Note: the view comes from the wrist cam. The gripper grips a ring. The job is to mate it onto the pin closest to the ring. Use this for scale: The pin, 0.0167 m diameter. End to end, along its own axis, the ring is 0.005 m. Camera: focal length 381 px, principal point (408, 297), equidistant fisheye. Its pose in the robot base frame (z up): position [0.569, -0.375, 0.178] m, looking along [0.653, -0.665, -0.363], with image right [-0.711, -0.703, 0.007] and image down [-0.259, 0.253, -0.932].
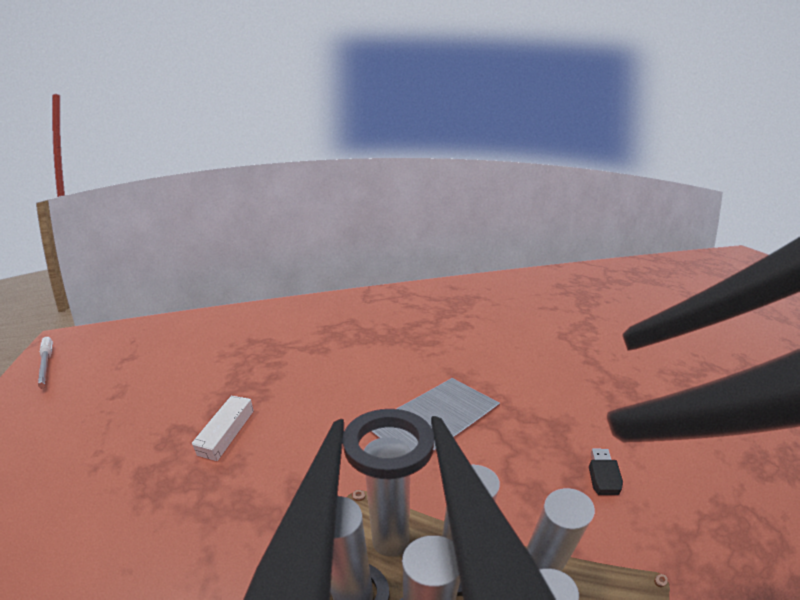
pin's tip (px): (386, 453)
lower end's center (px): (388, 446)
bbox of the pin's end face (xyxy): [363, 437, 410, 469]
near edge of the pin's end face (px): (387, 469)
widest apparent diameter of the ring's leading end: 90 px
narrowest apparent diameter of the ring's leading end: 60 px
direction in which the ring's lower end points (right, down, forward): [0.00, 0.93, 0.37]
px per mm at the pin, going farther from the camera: 1.9
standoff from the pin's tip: 7 mm
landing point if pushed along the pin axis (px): (389, 461)
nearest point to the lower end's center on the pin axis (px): (386, 438)
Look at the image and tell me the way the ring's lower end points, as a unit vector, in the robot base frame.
[0.00, 0.00, -1.00]
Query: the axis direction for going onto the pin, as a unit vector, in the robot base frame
[0.00, 0.00, -1.00]
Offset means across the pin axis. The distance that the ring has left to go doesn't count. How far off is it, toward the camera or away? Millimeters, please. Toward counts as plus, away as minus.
+4 mm
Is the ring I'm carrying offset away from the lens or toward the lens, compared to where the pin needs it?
It's offset toward the lens.
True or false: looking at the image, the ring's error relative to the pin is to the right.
True
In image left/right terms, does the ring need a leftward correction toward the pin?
Yes
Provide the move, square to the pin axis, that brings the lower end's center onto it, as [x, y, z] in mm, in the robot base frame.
[3.7, -2.3, 0.0]
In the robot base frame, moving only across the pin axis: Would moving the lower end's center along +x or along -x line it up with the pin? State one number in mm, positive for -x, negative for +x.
-4
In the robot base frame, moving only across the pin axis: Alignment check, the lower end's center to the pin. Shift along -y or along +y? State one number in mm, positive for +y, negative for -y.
-2
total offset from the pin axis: 4 mm
